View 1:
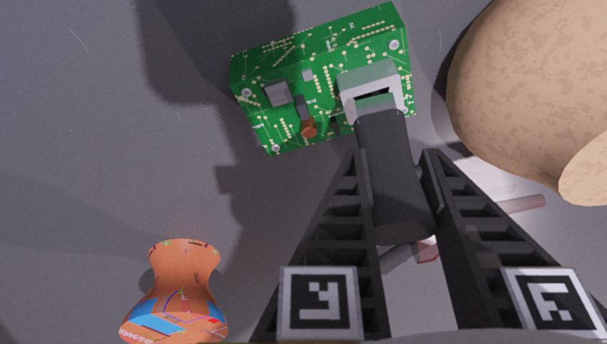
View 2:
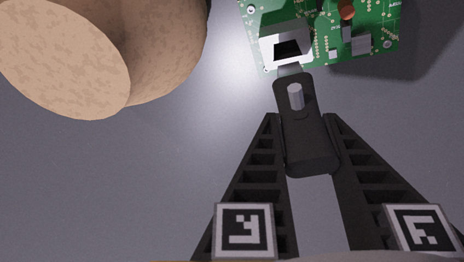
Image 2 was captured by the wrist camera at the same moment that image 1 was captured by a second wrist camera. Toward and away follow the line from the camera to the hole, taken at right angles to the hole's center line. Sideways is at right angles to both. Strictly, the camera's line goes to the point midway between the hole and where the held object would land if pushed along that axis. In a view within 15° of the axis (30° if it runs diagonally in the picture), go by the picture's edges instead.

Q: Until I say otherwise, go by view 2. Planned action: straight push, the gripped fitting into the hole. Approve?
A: Not yet. Tilt the gripped fitting's tail end 5° to the left and 3° nearer to the camera, pivoting on its tip. Shift the gripped fitting 1 mm to the left and 6 mm nearer to the camera. Then slide it straight in.
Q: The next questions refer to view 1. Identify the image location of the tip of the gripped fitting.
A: [375, 105]
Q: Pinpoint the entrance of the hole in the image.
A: [373, 101]
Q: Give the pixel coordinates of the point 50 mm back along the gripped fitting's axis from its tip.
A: [396, 207]
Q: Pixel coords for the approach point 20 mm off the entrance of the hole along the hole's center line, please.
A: [384, 133]
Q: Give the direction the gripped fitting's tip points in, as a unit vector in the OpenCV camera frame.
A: [0.00, -0.72, 0.69]
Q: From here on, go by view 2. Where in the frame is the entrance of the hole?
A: [286, 50]
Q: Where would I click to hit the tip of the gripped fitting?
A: [289, 70]
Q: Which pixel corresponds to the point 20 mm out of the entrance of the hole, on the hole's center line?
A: [287, 72]
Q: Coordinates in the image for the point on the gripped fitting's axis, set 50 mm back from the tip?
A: [307, 148]
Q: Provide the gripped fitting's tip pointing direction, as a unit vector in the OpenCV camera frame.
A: [0.00, -0.72, 0.69]
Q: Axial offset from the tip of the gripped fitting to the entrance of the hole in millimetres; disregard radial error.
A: 10 mm
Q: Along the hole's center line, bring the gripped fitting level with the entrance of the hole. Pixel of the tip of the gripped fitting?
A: [288, 60]
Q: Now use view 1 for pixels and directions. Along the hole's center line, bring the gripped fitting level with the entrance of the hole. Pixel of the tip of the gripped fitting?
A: [370, 90]
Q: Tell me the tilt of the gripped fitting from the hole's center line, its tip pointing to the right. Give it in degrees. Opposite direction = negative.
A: 4
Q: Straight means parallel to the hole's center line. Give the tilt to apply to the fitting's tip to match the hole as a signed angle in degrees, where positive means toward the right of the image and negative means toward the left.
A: -4°
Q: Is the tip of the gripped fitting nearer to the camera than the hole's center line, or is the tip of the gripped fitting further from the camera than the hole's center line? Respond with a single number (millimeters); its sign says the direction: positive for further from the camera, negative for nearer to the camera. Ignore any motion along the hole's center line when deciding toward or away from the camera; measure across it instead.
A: -6
